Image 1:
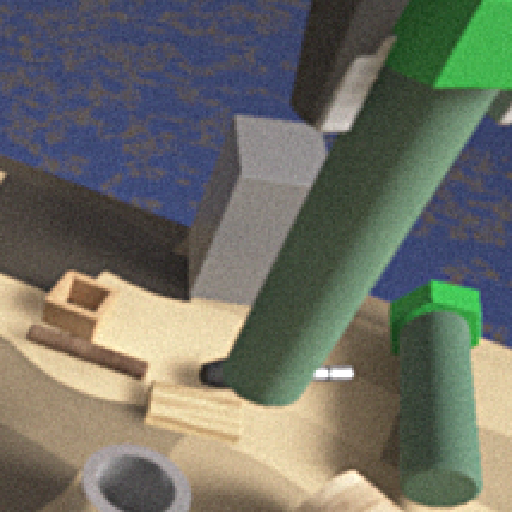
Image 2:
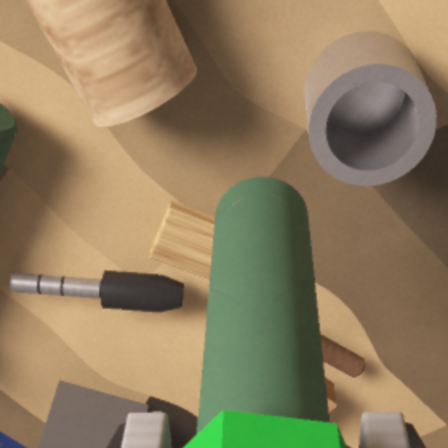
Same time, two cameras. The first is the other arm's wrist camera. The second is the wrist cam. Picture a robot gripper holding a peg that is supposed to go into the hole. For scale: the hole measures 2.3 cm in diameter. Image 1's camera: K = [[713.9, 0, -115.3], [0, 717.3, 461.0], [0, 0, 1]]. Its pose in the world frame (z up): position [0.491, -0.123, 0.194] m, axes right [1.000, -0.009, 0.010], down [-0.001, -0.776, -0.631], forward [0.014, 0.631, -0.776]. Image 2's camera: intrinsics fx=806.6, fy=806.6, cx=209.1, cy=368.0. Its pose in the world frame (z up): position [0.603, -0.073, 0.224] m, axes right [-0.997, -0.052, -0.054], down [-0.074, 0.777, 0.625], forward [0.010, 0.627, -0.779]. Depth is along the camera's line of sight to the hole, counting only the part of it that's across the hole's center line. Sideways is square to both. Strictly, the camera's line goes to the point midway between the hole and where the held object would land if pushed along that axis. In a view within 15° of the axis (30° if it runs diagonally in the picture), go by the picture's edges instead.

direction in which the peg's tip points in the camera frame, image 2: [0.05, -0.62, 0.78]
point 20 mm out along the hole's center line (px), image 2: (380, 161)

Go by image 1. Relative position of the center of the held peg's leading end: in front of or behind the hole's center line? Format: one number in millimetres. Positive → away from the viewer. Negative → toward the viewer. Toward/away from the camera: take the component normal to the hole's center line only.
+23.2

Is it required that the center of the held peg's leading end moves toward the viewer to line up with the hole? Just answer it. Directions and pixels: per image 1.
yes
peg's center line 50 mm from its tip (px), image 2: (262, 349)
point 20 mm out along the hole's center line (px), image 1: (156, 440)
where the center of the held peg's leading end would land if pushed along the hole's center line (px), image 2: (261, 157)
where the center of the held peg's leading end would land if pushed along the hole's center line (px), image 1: (215, 458)

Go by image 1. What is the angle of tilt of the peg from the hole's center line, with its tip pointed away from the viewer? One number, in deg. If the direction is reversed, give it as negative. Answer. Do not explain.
0

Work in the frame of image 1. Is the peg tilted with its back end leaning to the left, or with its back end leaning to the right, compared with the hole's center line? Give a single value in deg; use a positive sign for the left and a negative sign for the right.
0
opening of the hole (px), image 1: (136, 484)
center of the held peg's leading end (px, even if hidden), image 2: (261, 216)

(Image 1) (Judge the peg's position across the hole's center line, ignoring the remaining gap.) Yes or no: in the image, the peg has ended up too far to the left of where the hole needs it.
No

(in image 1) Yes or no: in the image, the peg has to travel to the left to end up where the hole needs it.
Yes
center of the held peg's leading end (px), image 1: (259, 382)
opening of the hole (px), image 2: (371, 127)

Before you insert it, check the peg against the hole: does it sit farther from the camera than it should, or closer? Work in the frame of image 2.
Farther

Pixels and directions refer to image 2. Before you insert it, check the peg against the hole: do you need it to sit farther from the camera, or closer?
Closer
